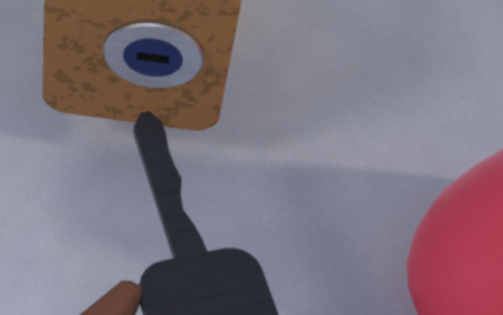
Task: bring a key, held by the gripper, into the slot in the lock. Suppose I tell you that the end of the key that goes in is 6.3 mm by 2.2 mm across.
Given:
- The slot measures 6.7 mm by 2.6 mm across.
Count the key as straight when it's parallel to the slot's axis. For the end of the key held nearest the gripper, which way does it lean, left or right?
right

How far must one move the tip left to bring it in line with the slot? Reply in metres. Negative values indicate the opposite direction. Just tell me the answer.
0.0000
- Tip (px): (144, 115)
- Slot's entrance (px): (152, 57)
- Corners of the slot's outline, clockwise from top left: (136, 51), (169, 56), (168, 63), (136, 59)
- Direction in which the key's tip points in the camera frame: [-0.24, -0.79, 0.57]
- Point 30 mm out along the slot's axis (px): (135, 179)
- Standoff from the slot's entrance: 0.0138 m
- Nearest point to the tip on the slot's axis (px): (145, 112)
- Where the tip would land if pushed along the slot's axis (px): (152, 60)
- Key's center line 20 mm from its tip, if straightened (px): (132, 199)
